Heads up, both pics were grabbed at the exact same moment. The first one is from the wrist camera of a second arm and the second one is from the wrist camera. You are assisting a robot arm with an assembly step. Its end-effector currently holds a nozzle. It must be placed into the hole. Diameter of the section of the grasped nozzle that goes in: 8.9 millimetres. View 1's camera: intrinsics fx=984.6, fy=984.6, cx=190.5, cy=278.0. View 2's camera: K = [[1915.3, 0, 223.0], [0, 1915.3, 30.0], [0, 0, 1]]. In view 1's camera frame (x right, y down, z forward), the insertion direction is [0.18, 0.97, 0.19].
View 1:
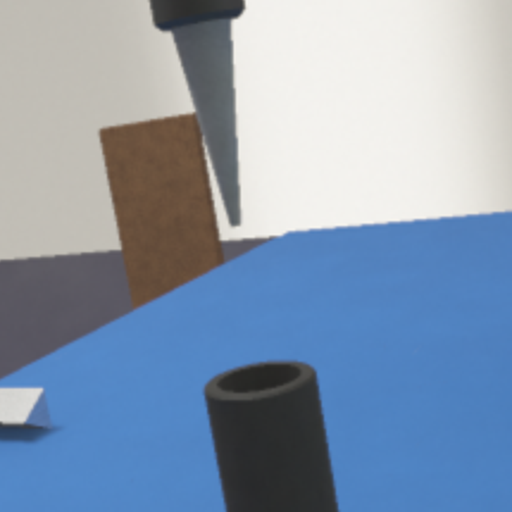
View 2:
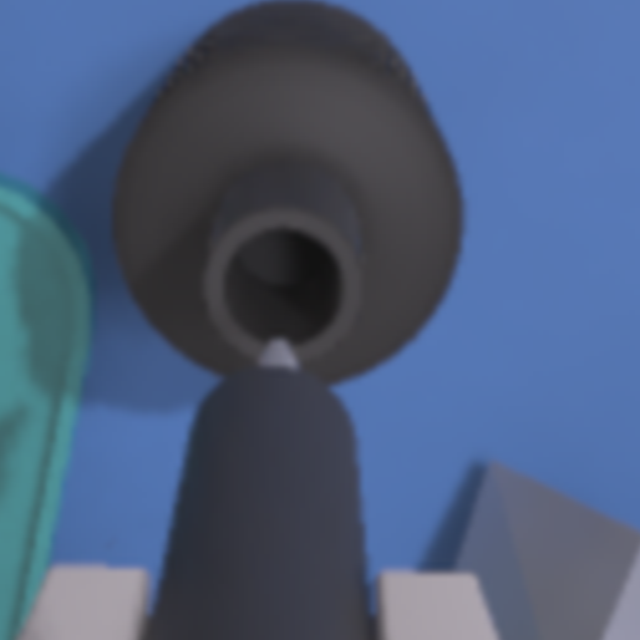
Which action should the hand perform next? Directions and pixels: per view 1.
It's lined up and straight, so guide it straight in.
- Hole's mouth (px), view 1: (259, 377)
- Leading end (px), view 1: (236, 225)
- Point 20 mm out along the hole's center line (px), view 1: (237, 251)
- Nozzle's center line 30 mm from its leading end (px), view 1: (200, 22)
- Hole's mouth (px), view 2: (283, 287)
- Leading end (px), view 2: (278, 348)
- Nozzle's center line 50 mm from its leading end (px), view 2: (267, 534)
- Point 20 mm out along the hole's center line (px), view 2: (281, 333)
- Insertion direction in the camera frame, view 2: [0.04, -0.09, 0.99]
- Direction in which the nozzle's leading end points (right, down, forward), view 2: [0.04, -0.09, 0.99]
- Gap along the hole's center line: 24 mm
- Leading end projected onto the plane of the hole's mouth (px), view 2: (281, 291)
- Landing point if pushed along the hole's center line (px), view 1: (262, 377)
